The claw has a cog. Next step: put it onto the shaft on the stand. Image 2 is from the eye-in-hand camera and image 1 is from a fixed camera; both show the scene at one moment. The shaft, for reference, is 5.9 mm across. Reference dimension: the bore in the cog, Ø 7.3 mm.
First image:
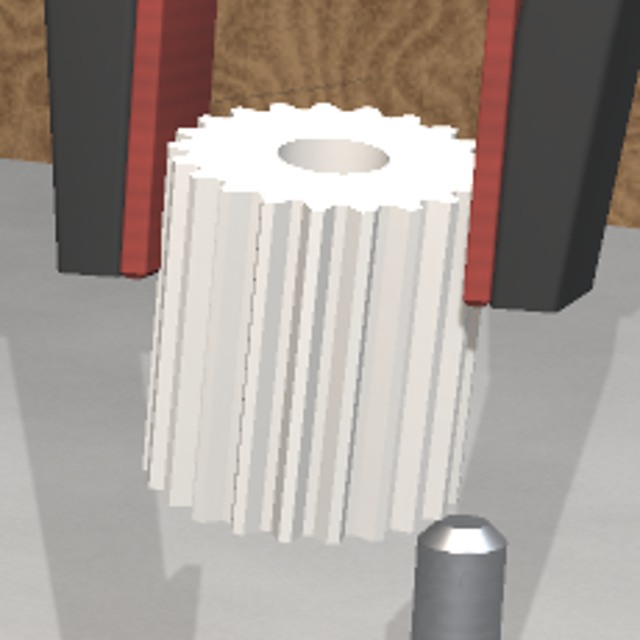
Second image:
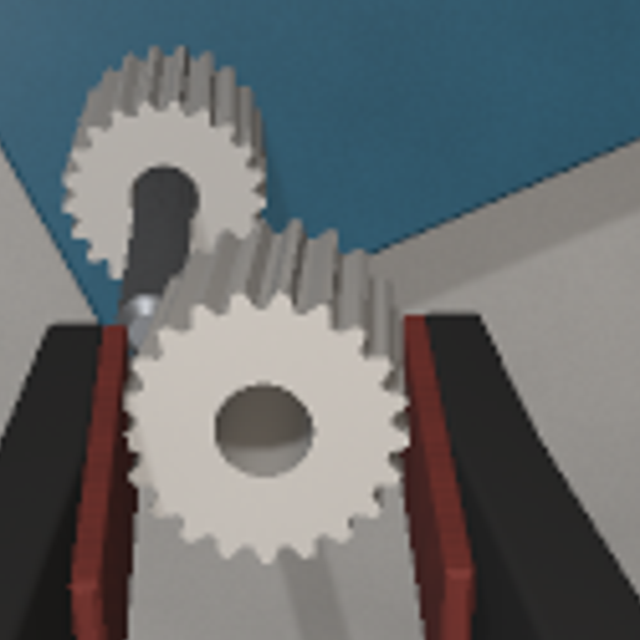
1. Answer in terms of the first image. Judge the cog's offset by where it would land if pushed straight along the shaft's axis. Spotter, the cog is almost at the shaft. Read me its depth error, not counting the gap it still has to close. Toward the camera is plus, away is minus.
-2.3 mm

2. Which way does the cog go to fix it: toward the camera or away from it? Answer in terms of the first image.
Toward the camera, 2.3 mm.

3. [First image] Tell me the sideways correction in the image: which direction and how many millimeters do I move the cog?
Right, 10.9 mm

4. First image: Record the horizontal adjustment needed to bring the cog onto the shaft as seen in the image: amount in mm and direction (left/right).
10.9 mm right

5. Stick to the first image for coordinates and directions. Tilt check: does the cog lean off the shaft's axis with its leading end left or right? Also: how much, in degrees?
left, 3°

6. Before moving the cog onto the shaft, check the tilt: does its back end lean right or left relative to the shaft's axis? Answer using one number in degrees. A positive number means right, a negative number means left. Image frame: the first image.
+3

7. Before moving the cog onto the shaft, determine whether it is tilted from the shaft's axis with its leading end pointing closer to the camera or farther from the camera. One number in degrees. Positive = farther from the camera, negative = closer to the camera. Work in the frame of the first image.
+7
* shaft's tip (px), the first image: (463, 521)
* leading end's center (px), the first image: (300, 479)
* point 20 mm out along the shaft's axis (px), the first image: (484, 221)
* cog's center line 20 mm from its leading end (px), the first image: (329, 192)
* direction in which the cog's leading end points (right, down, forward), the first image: [-0.03, 0.86, 0.51]
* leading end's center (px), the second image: (280, 339)
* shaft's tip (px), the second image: (148, 333)
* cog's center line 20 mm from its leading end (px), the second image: (265, 419)
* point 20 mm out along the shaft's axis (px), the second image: (136, 440)
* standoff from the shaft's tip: 1.8 mm
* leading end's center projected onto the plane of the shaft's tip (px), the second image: (280, 331)
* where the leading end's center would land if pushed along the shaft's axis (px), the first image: (298, 505)

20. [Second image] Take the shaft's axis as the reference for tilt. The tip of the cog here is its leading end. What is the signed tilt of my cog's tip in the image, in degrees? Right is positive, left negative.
5°
